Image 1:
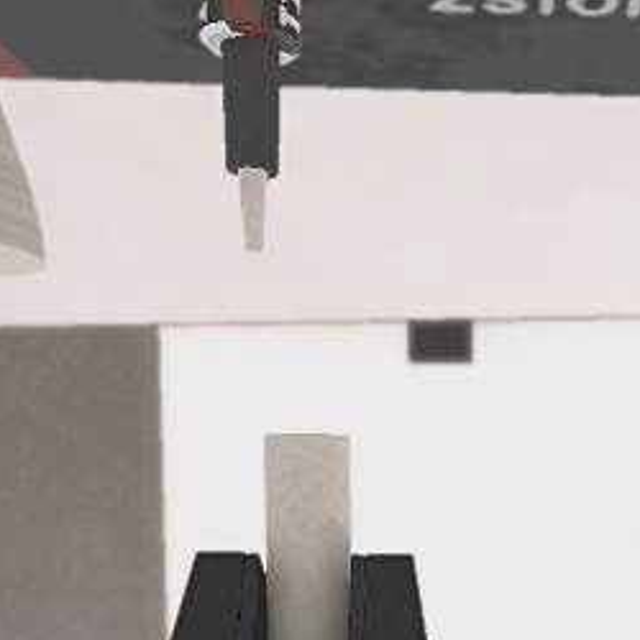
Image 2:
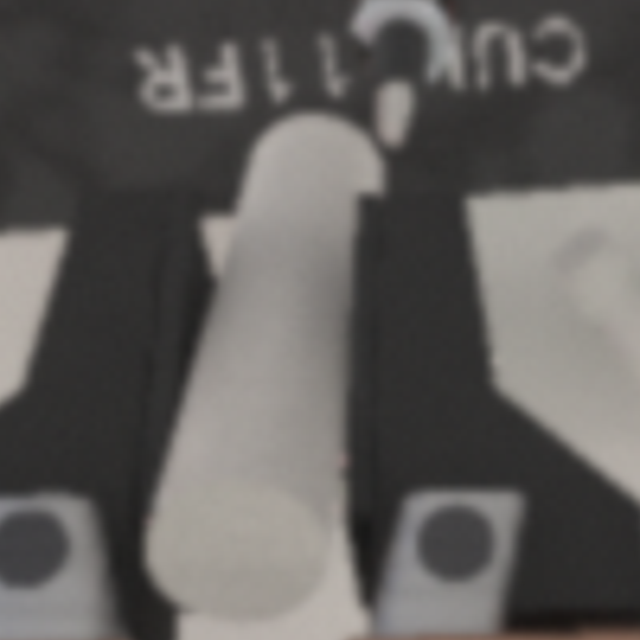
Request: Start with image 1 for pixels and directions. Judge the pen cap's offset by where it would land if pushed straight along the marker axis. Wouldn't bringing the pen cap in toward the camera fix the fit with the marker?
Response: Yes
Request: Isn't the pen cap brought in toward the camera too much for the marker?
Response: No
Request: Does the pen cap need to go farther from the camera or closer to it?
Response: Closer to the camera, by 5.4 mm.
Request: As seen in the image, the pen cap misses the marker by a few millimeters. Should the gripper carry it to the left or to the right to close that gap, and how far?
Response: To the left, 5.5 mm
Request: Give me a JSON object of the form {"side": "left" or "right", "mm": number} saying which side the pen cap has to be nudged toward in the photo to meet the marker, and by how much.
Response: {"side": "left", "mm": 5.5}
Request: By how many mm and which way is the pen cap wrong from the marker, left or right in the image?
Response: 5.5 mm right
